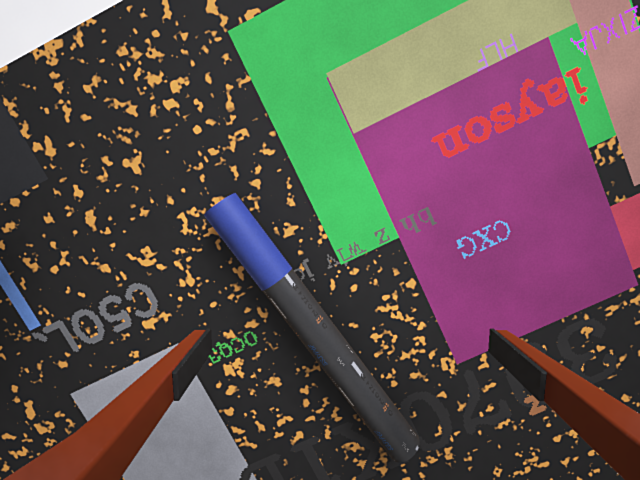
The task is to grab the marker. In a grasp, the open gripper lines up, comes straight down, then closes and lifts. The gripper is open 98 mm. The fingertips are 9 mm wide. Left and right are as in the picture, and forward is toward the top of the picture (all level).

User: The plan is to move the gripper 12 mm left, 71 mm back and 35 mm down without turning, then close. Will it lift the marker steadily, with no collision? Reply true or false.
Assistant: false

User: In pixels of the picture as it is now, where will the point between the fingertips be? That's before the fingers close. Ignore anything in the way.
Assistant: (316, 447)

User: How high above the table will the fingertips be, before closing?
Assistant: 4 mm

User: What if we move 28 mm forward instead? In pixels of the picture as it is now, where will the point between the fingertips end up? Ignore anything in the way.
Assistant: (351, 261)

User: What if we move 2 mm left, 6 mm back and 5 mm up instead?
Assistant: (345, 361)

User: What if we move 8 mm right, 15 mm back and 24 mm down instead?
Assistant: (363, 349)

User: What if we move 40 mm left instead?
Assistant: (238, 339)

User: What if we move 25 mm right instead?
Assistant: (419, 339)
